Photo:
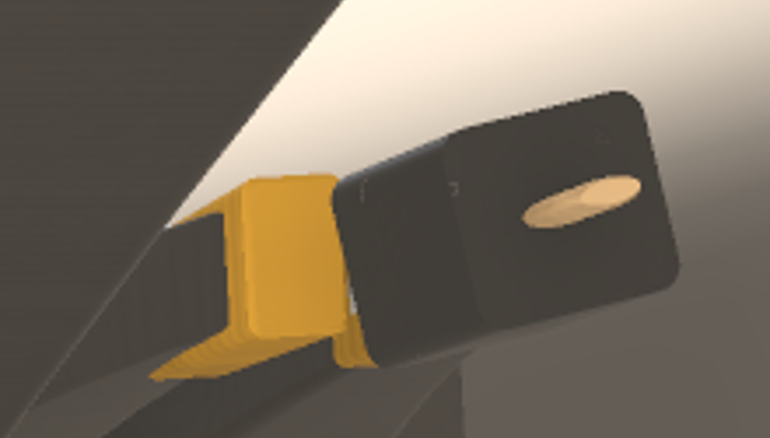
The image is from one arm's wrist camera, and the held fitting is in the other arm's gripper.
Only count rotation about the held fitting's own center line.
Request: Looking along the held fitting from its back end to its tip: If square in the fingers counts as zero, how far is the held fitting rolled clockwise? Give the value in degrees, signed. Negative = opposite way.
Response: +10
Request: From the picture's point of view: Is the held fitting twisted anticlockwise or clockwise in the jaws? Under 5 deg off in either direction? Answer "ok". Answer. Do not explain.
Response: anticlockwise
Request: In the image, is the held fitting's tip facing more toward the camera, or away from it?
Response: toward
